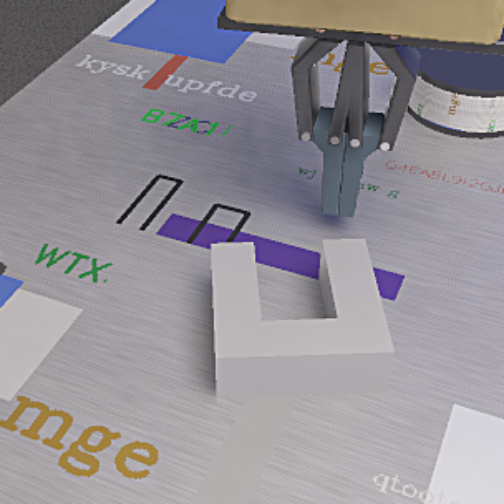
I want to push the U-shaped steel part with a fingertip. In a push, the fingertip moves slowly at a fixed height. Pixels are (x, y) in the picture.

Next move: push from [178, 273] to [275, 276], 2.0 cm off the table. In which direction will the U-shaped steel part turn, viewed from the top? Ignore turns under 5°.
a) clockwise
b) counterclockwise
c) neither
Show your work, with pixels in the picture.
In the picture, it goes mostly right.
The center of mass is at [295, 321]. Projected to the push's height, it's at [296, 311].
The push's line passes above the center of mass.
Pushing right, above the center of mass, turns it clockwise.
Answer: a
